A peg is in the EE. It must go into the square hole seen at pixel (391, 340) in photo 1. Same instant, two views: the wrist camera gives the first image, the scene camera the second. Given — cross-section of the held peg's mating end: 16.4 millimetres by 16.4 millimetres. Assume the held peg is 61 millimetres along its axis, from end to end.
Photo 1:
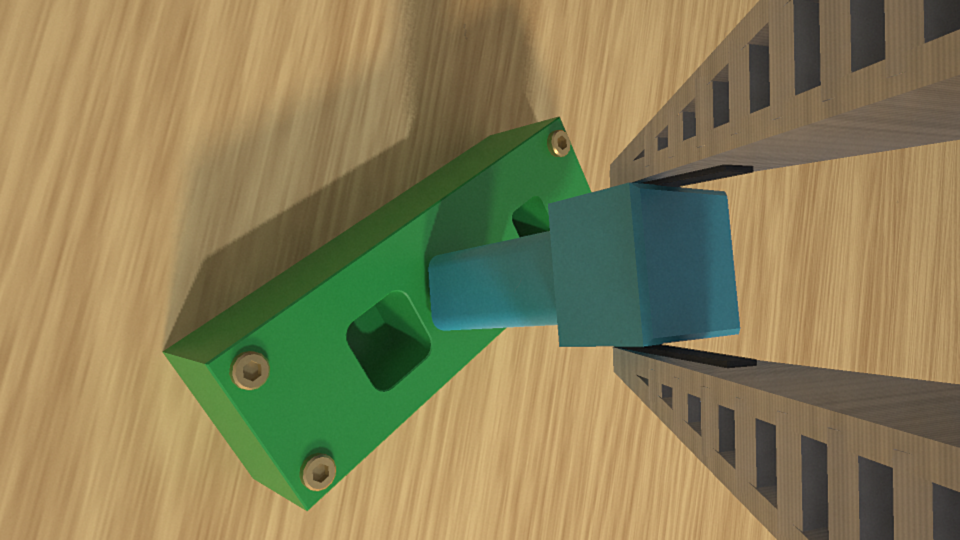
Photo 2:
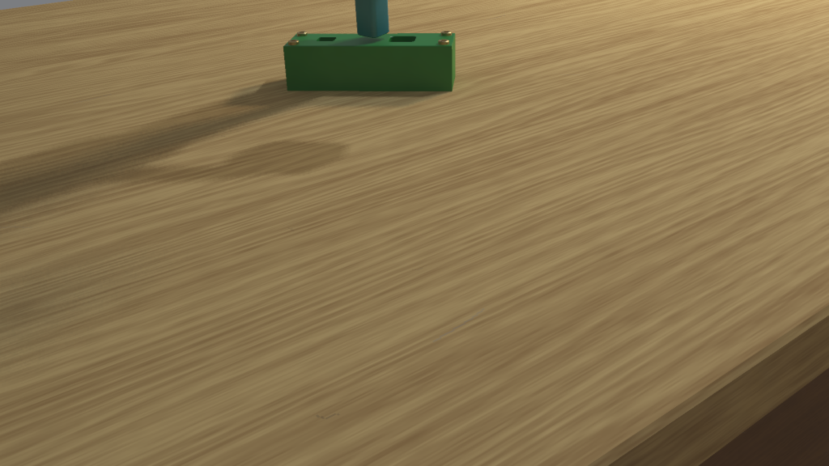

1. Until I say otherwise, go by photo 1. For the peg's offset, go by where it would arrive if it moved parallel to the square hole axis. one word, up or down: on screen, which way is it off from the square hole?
up

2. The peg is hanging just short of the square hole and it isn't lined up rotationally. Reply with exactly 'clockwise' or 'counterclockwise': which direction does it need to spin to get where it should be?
counterclockwise

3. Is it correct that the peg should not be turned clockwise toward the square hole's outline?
Yes

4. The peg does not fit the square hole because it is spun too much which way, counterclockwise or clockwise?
clockwise

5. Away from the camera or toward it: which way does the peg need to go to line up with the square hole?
toward

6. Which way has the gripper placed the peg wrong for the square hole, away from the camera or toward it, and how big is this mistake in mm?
Away from the camera, 14.6 mm.

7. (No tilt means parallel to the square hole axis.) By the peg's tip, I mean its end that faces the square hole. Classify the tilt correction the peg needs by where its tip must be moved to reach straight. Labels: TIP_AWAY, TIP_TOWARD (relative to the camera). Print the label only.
TIP_TOWARD

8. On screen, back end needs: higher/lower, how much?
Lower, 4°

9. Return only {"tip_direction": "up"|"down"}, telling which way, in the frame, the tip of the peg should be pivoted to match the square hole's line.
{"tip_direction": "up"}

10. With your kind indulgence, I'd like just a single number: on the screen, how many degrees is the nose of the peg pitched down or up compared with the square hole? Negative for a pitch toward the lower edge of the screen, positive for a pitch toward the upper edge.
-4°
